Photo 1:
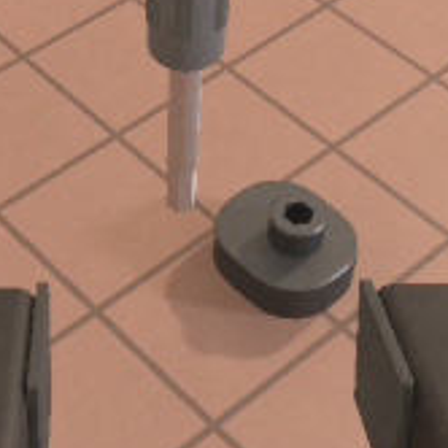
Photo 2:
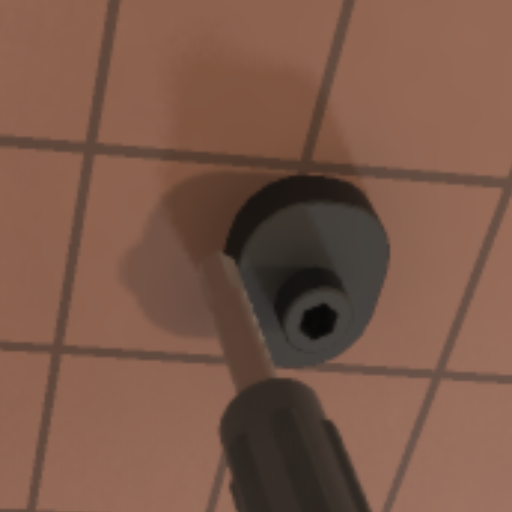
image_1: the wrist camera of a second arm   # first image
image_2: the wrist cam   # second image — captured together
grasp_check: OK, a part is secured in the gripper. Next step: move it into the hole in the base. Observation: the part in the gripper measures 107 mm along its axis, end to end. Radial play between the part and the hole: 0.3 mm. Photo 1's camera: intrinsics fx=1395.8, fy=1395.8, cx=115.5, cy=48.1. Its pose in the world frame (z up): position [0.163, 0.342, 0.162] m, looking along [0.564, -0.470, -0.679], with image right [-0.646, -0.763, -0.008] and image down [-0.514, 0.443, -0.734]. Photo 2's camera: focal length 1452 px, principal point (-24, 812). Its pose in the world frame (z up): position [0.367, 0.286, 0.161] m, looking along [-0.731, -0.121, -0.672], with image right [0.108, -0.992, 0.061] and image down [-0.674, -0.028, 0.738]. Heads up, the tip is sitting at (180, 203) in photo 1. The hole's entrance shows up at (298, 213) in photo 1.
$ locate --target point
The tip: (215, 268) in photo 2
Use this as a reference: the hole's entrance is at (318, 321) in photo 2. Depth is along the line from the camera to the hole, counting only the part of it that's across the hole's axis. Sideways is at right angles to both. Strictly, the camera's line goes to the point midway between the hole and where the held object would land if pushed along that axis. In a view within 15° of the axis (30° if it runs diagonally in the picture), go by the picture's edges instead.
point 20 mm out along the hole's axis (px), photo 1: (308, 135)
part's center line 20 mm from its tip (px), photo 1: (183, 122)
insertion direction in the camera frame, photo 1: [0.01, 0.73, 0.68]
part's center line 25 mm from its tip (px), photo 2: (251, 368)
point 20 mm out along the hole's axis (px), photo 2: (351, 397)
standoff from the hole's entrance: 7.7 mm
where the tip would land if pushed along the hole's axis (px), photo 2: (206, 240)
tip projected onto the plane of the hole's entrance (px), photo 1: (179, 232)

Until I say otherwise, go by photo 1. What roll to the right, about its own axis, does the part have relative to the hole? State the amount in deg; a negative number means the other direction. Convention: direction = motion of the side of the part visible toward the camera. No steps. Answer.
+8

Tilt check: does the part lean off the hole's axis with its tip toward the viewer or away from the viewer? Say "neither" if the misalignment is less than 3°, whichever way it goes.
neither

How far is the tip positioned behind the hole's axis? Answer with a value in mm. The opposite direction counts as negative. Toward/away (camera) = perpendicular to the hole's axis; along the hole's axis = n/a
-6.9

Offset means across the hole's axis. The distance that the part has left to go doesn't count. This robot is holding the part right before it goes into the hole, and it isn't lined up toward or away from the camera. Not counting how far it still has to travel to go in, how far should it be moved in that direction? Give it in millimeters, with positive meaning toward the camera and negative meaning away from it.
-6.9 mm

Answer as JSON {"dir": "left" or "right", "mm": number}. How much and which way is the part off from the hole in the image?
{"dir": "left", "mm": 20.7}

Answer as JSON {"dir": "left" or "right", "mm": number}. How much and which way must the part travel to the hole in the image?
{"dir": "right", "mm": 20.7}
